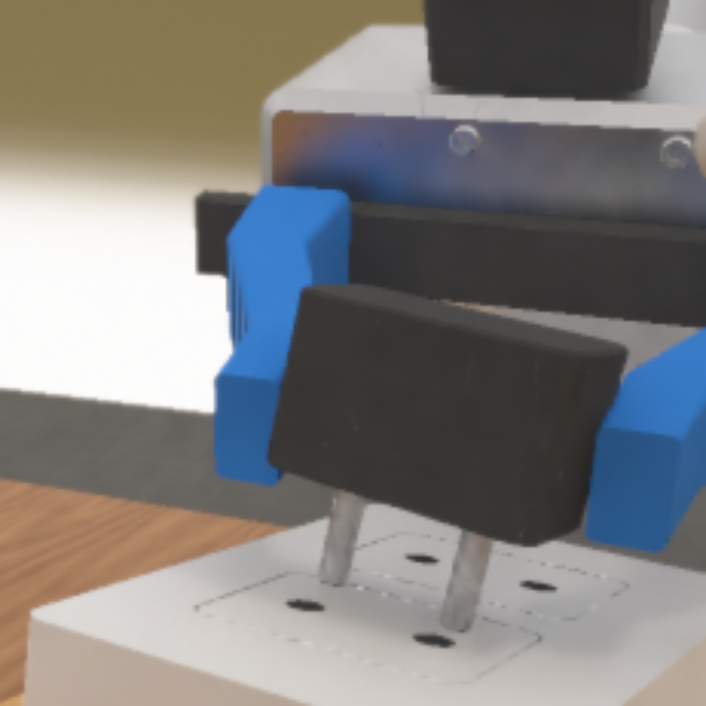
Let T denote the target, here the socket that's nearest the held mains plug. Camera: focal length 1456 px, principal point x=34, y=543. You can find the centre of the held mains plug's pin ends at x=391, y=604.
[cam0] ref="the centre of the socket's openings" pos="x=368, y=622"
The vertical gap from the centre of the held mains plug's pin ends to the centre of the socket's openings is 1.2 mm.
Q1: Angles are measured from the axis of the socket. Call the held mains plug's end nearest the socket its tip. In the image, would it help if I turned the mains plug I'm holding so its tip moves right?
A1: Yes

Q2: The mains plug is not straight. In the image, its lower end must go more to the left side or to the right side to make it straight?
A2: right

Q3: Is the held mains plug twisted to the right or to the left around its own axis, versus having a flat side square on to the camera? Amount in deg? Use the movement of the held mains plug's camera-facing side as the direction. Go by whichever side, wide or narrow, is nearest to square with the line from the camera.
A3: Left, 22 degrees

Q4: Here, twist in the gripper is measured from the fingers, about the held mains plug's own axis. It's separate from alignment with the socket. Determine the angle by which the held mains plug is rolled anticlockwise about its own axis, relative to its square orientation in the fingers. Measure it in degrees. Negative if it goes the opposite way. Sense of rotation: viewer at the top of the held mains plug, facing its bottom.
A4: -10

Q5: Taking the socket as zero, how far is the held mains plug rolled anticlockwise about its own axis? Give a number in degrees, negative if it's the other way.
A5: -1

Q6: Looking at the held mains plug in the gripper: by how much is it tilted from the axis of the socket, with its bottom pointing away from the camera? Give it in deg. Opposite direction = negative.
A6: 2

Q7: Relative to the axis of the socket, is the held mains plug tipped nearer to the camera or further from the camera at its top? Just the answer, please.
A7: Nearer

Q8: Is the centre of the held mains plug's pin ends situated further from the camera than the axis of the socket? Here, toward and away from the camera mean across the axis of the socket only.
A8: Yes

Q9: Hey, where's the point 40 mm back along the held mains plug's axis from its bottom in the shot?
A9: x=459, y=321

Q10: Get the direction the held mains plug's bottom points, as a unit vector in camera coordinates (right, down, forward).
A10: [-0.15, 0.94, 0.31]

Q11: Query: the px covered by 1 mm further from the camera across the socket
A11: 2.1

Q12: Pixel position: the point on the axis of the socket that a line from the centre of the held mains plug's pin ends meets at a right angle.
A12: x=369, y=614

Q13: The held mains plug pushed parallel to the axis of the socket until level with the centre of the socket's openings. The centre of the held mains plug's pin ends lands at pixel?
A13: x=390, y=612
